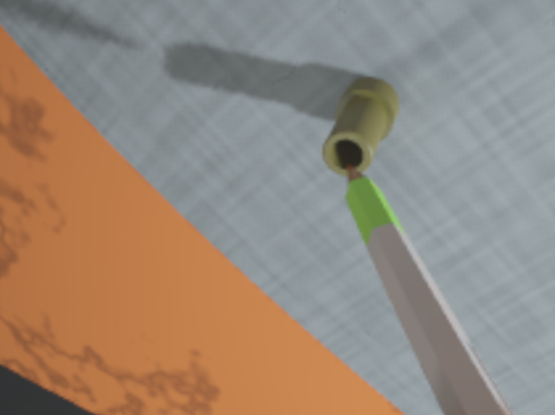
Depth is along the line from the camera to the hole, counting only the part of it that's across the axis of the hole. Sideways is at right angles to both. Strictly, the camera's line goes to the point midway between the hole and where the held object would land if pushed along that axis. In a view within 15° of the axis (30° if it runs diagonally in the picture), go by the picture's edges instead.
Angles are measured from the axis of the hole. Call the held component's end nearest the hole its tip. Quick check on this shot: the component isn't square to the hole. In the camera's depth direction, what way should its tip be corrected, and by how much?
Toward the camera, 17°
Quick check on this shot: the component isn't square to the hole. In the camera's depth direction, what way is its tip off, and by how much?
Away from the camera, 17°
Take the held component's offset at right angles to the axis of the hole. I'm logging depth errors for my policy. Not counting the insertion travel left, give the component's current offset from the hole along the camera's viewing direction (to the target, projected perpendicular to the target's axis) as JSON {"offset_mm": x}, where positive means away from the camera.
{"offset_mm": -2}
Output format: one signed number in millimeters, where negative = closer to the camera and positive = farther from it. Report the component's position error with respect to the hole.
-2
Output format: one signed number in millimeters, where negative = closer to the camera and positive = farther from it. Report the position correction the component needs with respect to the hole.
2
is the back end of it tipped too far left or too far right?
right
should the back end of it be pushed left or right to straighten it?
left
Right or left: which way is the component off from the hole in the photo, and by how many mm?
Right, 2 mm
